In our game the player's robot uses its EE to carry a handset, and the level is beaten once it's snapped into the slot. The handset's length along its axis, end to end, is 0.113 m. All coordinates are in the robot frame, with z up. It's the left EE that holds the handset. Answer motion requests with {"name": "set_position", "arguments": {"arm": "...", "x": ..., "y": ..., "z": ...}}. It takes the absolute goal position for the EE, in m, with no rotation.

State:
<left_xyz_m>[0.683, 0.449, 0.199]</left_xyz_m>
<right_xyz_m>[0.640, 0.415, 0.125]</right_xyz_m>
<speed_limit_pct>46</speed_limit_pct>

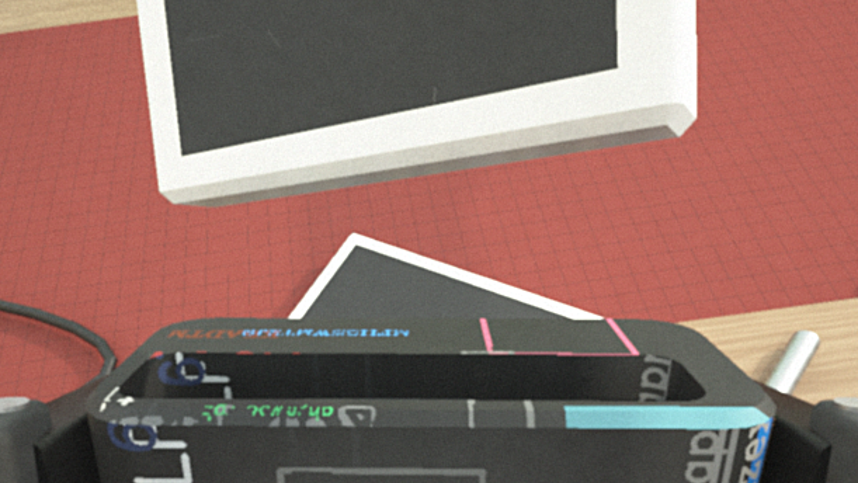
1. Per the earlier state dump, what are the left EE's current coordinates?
[0.683, 0.449, 0.199]
